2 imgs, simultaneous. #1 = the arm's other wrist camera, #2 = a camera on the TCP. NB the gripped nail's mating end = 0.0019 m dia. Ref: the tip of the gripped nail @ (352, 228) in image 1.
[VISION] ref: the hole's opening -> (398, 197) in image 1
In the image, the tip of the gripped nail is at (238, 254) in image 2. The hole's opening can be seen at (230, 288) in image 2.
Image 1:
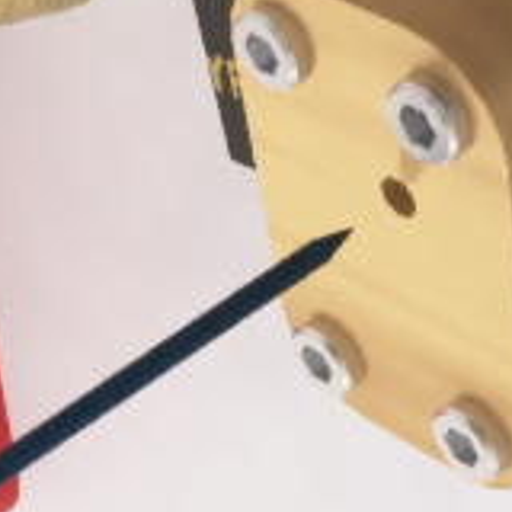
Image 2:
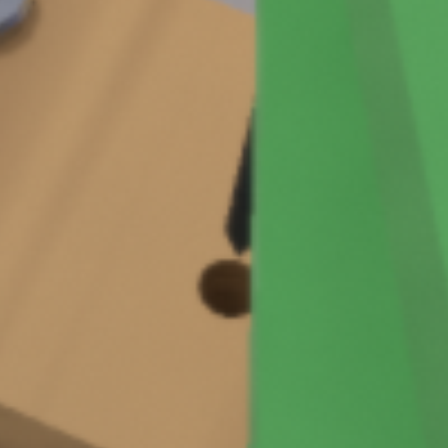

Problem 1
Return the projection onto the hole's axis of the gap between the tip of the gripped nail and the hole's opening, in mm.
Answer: 3.9

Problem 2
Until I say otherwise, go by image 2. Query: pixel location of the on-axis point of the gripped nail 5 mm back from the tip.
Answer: (249, 209)

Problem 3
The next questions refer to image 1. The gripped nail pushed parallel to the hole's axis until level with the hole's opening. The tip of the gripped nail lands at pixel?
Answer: (398, 197)

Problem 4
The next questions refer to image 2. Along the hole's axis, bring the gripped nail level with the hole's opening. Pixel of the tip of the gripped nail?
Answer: (230, 288)

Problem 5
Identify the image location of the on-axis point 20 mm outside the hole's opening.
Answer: (274, 101)

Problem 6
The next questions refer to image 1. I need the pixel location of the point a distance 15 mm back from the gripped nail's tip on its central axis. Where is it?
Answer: (174, 350)

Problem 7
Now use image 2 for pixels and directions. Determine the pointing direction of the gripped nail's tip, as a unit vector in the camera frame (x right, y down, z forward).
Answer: [0.01, 0.55, 0.83]

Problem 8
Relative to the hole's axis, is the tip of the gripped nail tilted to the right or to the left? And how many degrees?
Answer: 0°

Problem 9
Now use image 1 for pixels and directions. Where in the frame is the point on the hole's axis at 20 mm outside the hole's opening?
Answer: (161, 358)

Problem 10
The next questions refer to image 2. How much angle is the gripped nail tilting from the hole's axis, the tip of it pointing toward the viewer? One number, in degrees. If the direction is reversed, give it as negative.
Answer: 0
